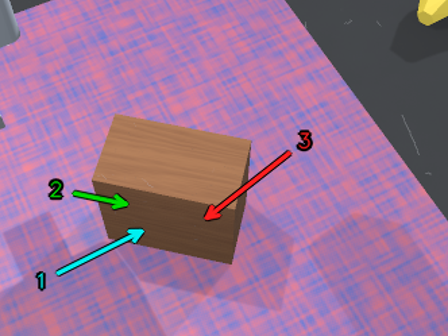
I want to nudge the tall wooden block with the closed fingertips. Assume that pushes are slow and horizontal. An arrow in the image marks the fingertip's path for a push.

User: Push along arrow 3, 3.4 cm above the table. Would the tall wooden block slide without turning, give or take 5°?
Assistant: No
